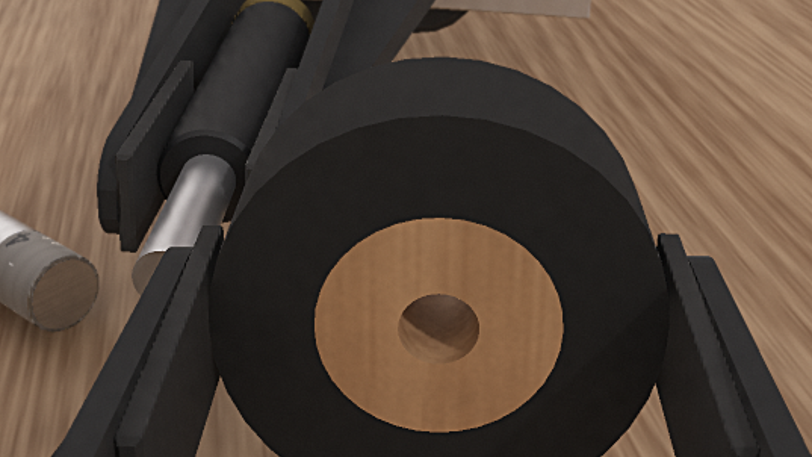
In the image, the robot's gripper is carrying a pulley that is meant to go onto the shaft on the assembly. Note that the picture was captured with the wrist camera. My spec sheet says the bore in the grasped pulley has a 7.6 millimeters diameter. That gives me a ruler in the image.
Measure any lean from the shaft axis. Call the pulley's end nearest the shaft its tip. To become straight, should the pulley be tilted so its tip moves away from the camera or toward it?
It should be tilted so its tip moves toward the camera.
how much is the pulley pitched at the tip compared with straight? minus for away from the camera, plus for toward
-2°
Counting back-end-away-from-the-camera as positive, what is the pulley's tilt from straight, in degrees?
-2 degrees
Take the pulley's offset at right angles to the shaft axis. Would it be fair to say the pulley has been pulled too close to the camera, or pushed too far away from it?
pulled
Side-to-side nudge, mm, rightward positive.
-28.2 mm
